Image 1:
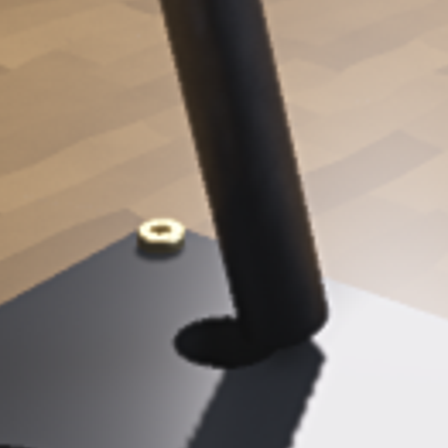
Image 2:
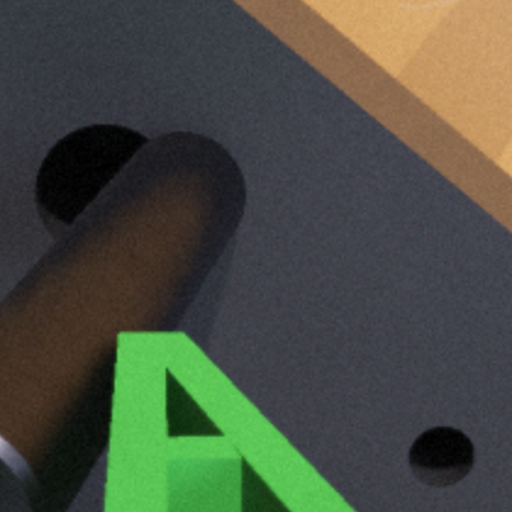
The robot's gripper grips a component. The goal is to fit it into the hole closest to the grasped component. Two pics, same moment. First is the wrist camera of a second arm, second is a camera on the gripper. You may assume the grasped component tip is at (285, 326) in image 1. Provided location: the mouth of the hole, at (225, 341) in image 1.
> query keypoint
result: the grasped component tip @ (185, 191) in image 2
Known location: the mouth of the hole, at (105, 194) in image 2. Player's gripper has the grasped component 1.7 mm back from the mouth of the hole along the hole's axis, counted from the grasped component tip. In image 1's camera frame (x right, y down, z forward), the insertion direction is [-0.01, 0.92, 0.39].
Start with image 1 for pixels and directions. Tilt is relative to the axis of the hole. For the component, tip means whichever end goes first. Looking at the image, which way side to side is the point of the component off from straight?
Right
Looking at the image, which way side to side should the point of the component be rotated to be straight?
Left
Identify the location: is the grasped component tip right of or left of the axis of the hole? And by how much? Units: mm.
8 mm right
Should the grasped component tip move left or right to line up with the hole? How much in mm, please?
8 mm left
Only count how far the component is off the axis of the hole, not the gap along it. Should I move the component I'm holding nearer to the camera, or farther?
I should move it nearer.
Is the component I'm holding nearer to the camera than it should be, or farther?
It's farther than it should be.
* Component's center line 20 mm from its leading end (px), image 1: (254, 189)
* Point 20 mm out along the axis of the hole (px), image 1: (224, 201)
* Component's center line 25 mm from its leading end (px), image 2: (129, 267)
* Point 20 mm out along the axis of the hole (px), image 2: (99, 252)
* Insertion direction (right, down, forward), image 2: [0.00, -0.40, 0.92]
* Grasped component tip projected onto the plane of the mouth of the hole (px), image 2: (185, 187)
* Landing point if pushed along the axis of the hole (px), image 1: (285, 337)
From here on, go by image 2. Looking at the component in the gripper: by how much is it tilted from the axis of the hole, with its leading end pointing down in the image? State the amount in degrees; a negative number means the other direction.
-1
